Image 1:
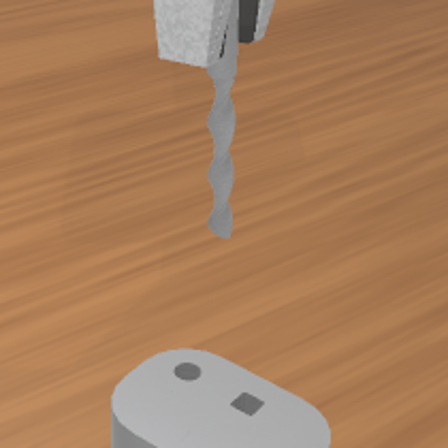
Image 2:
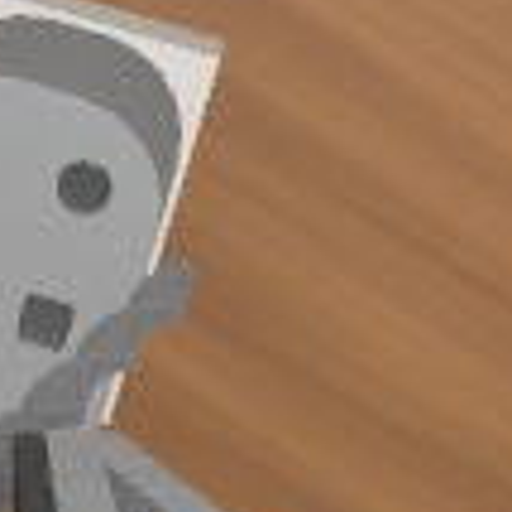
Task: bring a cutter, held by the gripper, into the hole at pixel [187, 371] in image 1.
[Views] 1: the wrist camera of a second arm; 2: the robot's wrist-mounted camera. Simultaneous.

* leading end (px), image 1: [219, 232]
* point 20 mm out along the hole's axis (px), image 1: [193, 289]
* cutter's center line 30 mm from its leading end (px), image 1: [221, 102]
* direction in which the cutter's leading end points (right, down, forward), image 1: [0.01, 0.59, 0.81]
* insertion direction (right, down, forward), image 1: [-0.07, 0.76, 0.64]
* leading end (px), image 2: [179, 283]
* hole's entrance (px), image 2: [84, 187]
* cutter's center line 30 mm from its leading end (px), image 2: [51, 411]
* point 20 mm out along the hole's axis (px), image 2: [59, 250]
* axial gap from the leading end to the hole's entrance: 26.2 mm
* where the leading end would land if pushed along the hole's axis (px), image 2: [199, 197]
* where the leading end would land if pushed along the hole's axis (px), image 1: [209, 340]
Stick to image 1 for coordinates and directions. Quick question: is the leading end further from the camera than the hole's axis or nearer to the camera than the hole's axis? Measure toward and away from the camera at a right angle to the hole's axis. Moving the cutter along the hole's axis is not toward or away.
further
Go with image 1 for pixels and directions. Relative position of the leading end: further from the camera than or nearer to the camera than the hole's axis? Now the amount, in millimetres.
further, 10.3 mm
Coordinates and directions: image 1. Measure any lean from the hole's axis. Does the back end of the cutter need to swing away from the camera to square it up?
Yes
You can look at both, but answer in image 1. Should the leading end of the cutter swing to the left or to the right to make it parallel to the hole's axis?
left
